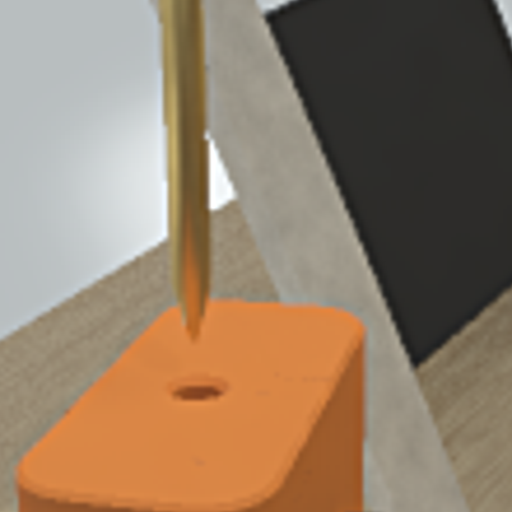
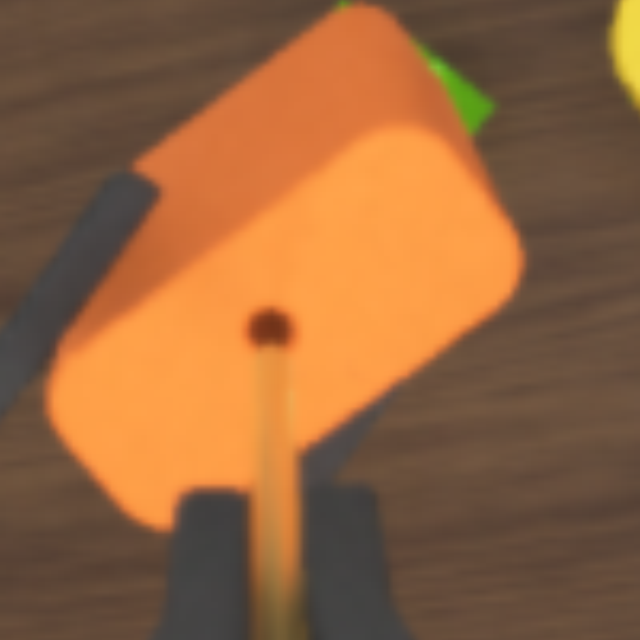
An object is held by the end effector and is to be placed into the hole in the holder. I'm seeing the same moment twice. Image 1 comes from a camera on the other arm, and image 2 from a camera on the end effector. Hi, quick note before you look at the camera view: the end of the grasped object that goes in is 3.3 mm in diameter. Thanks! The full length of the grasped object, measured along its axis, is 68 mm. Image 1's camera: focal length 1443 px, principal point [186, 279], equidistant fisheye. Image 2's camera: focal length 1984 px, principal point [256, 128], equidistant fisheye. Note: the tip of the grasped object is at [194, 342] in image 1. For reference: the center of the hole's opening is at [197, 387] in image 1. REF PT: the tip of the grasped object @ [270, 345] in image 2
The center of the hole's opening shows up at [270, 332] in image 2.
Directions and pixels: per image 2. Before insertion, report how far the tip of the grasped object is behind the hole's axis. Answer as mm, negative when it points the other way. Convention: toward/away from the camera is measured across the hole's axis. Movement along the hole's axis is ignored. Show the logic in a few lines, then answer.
Image 2: tip at [270, 345], hole at [270, 332]
Image 1: tip at [194, 342], hole at [197, 387]
Let g be the gap along the axis, d the offset away from image 2's camera, and s the offset to the right in image 2
s ≈ 0.0 mm
In image 2 it looks 1.1 mm out along the axis: 0.32 g + 0.95 d = 1.1
In image 1 it looks 3.6 mm out along the axis: 0.93 g - 0.3 d + 0.22 s = 3.6
Solving: g = 3.8 mm, d = -0.1 mm
So: -0.1
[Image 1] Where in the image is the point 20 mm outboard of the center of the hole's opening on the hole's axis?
[187, 142]
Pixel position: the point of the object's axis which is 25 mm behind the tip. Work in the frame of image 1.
[182, 26]
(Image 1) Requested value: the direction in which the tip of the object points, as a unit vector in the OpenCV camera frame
[0.04, 0.95, 0.30]
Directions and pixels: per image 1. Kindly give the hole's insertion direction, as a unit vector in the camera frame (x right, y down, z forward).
[0.04, 0.95, 0.30]
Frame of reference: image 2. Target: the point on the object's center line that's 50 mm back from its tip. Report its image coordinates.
[279, 614]
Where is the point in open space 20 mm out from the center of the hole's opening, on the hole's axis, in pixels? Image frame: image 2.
[272, 416]
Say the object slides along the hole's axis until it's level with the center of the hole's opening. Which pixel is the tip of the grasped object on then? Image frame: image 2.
[269, 330]
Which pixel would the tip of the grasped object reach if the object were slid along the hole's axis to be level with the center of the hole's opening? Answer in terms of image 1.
[195, 386]
